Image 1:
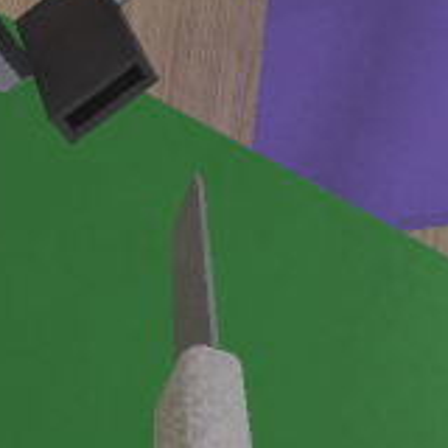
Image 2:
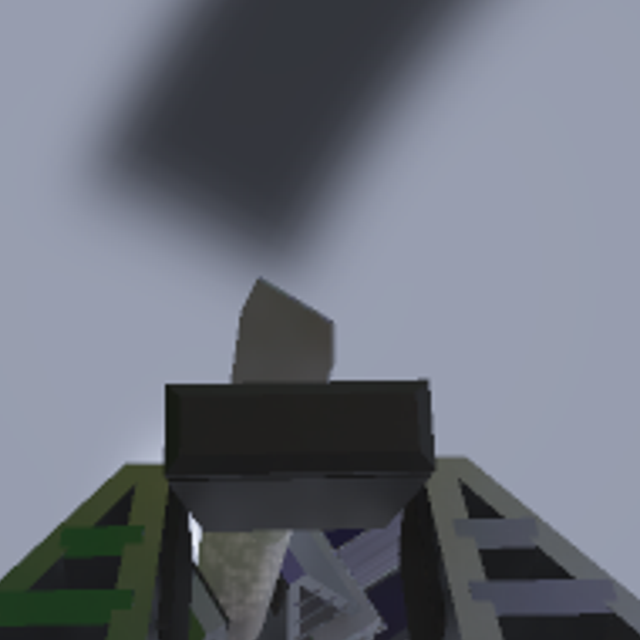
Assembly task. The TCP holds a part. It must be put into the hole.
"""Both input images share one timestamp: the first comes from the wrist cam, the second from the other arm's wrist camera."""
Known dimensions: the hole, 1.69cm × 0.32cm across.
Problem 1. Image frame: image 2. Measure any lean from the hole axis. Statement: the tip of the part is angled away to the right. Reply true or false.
true
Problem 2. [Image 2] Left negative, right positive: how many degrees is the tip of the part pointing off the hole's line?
7°
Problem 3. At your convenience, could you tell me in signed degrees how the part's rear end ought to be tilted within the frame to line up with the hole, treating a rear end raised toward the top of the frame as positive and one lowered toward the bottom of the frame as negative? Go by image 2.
+18°
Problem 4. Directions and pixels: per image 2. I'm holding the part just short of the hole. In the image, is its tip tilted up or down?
Up
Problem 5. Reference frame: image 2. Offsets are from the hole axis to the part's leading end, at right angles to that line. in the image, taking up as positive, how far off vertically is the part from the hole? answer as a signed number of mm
+26.0 mm
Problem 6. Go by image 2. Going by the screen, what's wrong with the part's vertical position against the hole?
It's high
